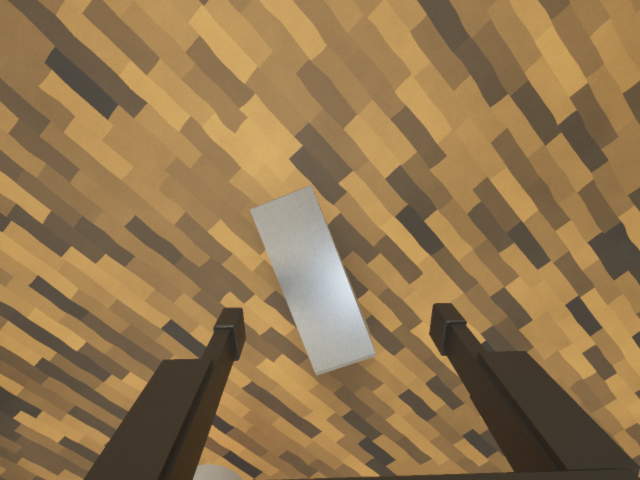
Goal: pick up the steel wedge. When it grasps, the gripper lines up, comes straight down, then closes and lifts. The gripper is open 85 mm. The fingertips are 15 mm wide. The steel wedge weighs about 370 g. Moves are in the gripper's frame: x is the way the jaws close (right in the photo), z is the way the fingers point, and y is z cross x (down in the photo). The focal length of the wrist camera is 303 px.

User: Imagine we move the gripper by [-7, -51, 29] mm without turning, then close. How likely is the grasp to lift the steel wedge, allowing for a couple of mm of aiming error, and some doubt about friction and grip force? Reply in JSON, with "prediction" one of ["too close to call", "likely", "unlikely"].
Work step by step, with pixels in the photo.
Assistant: Open fingertips: [232, 199] and [406, 196]
Their height above the table: 11 mm
Way in: clear.
Between the pads: nothing. They close 4 mm short of it.
Answer: {"prediction": "unlikely"}

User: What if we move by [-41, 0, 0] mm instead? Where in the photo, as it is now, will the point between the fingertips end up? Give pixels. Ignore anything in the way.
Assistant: [248, 323]

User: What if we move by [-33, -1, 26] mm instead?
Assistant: [273, 293]

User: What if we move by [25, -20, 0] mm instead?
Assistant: [395, 281]
